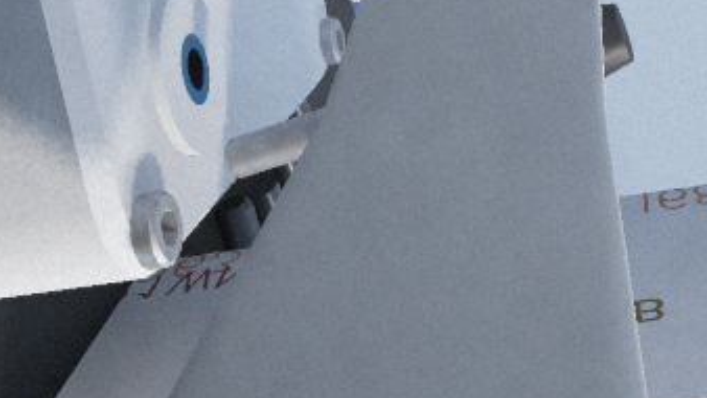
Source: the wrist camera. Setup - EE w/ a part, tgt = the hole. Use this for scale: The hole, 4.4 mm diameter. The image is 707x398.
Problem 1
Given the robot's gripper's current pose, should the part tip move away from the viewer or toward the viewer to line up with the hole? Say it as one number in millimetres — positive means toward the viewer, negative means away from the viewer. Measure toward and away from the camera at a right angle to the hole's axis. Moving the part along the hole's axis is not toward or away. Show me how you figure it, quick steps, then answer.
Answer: Leading end at (231, 159), hole at (195, 69)
Gap along the axis ≈ 3.7 mm
Pushed straight in, it lands at (194, 165)
Its miss has a component of 12.9 px toward the viewer
Scale that way ≈ 3.79 px/mm
Offset = 12.9 / 3.79 = 3.4 mm
So: -3.4
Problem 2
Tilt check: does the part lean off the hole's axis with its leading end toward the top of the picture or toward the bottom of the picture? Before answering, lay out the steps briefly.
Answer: Leading end at (231, 159)
30 mm back along its center line: (517, 66)
If it were straight, that would be at (533, 116)
The difference has a component of 52.1 px toward the top of the picture
At about 10.47 px/mm, that's 52.1 / 10.47 = 5.0 mm
Its tail end leans asin(5.0 / 30) = 10° that way, so its leading end points toward the bottom of the picture
So: down
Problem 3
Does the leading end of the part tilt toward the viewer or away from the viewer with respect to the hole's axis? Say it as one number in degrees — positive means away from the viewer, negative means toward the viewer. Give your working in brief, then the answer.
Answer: If it were straight, the part would be seen about 70° from end-on
It's seen about 65° from end-on
Its tail end leans 70 - 65 = 5° toward the viewer, so its leading end points away from the viewer
So: 5
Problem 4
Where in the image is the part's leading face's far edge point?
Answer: (237, 158)
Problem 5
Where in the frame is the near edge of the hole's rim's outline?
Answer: (187, 69)
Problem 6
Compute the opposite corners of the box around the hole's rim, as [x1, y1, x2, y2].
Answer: [186, 47, 203, 90]
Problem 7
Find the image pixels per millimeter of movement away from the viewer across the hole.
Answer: 3.7
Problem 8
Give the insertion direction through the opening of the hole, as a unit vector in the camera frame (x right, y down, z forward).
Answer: [-0.99, 0.15, 0.05]
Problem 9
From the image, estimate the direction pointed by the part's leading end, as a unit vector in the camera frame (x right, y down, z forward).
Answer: [-0.94, 0.31, 0.12]
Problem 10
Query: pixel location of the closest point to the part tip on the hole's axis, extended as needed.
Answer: (231, 64)
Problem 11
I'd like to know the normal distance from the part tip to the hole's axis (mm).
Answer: 10.0 mm
